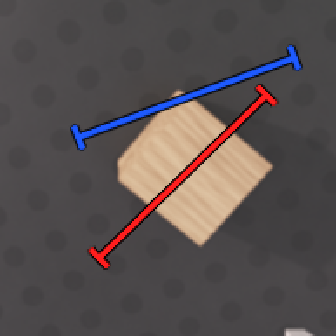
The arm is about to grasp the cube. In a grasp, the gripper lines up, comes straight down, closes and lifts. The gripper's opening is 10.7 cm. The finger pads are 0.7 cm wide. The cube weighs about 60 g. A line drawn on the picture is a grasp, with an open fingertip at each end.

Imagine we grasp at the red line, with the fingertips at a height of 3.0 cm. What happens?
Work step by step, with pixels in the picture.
Open fingertips: (99, 257) and (266, 95)
Way in: clear.
The fingers overlap it by 1.6 cm from their tips.
Width at the pads: 4.6 cm
Once gripped, the pads press on it head-on.
Weight: about 60 g
Center of mass: (188, 163), 0.2 cm horizontally from the middle of where it's gripped
The pads can hold that.
Answer: It's held firmly, and lifts cleanly.
